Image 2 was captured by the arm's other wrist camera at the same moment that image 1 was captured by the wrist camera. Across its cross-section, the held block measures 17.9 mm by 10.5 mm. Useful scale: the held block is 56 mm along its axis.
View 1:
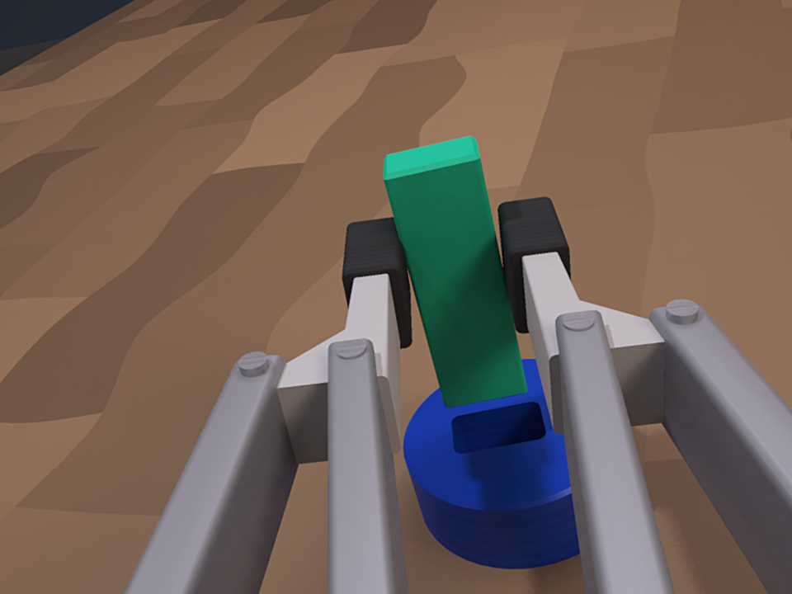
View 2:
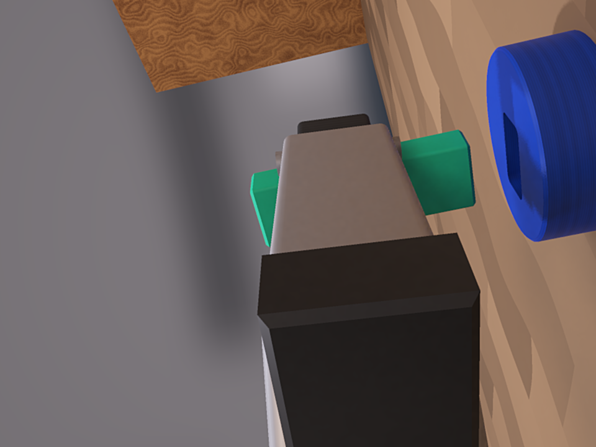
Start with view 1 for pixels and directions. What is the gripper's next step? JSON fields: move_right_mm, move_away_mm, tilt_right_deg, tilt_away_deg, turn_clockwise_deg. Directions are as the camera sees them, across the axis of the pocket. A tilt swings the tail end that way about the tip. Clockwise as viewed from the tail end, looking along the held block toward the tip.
{"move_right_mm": 0.8, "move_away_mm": -0.6, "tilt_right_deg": 0, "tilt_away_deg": 0, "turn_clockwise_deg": 0}
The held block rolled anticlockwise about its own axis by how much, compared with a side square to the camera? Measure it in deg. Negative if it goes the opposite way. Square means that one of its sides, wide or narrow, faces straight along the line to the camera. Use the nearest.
-3
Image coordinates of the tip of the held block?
[484, 388]
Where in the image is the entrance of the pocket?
[497, 427]
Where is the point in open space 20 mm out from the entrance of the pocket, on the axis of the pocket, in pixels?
[480, 355]
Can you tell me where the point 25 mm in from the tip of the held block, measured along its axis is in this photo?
[462, 292]
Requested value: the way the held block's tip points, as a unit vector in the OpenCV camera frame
[0.24, 0.83, 0.51]
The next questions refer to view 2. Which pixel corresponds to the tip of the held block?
[468, 167]
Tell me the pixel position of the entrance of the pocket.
[512, 156]
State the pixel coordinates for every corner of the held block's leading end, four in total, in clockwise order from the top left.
[461, 131], [470, 146], [475, 202], [467, 186]
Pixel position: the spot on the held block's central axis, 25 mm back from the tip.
[373, 187]
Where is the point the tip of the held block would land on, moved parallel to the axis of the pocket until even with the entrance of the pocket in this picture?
[512, 158]
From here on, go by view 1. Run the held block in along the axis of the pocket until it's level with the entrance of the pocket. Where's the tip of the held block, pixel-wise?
[493, 426]
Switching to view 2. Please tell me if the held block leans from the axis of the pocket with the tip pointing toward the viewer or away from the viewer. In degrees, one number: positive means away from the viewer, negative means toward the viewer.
0
